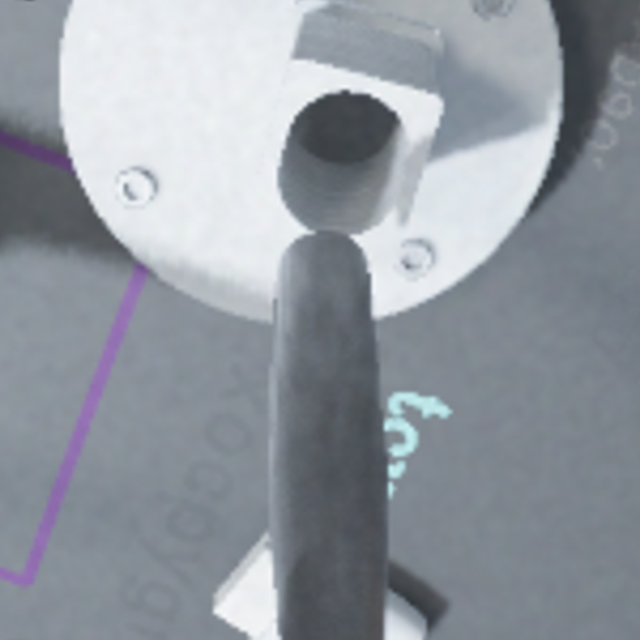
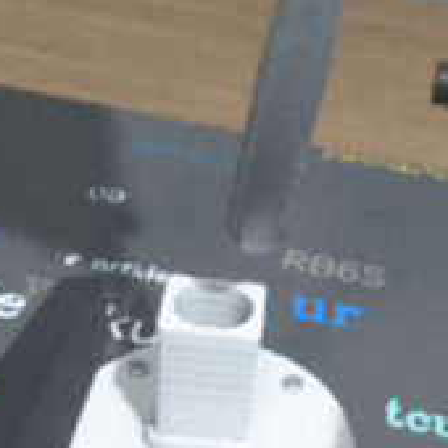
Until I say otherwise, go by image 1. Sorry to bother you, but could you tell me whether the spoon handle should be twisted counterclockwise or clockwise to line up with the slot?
Clockwise
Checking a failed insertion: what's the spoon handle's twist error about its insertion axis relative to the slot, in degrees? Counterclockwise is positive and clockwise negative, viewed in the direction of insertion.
7°
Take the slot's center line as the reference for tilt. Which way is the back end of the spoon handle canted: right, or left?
It's canted right.
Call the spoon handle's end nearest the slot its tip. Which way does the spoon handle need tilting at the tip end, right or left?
Right
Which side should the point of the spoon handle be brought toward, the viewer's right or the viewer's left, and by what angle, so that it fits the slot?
The viewer's right, 3°
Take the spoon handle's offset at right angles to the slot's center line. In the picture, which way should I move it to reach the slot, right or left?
right
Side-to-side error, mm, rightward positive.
-1.8 mm
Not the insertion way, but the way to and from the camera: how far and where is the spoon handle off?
7.2 mm too far from the camera
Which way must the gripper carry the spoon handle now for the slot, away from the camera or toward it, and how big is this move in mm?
Toward the camera, 7.2 mm.
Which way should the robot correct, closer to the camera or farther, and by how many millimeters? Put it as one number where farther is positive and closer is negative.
-7.2 mm
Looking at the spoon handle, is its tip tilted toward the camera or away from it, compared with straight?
toward
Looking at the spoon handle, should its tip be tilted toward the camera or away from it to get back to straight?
away
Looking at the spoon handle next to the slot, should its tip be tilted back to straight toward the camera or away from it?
Its tip should be tilted back away from the camera.
